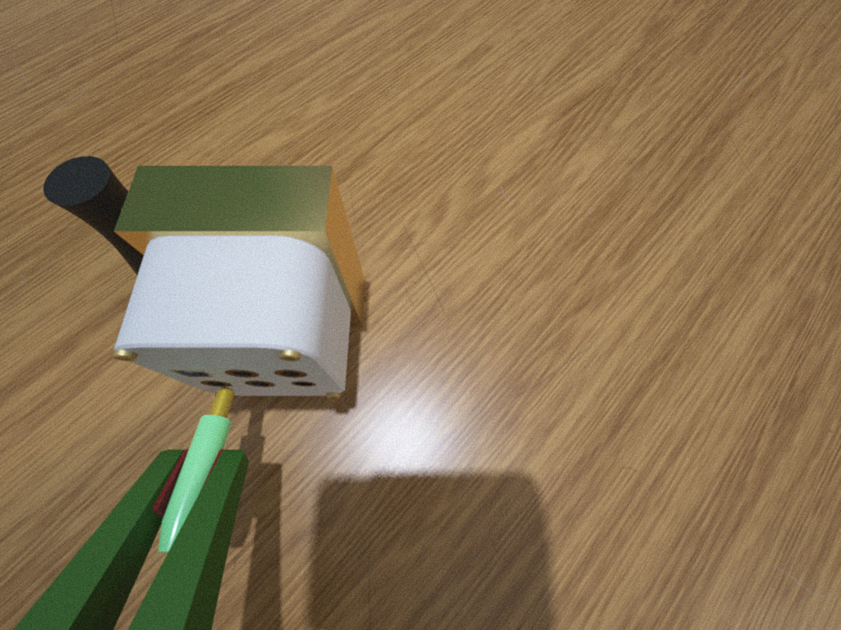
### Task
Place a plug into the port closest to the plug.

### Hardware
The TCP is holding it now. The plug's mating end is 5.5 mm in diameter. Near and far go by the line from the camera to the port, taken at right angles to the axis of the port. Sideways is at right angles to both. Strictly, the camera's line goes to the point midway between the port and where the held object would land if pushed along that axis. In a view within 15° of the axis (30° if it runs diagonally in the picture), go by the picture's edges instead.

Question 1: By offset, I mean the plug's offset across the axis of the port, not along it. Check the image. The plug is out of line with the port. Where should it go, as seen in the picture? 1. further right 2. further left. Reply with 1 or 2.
2
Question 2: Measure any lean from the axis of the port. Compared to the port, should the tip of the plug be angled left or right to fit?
Left.
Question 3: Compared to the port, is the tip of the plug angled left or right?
Right.
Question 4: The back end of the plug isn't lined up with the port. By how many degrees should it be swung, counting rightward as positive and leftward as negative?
+7°
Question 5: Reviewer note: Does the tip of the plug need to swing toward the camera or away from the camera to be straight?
The tip needs to swing 13° toward the camera.
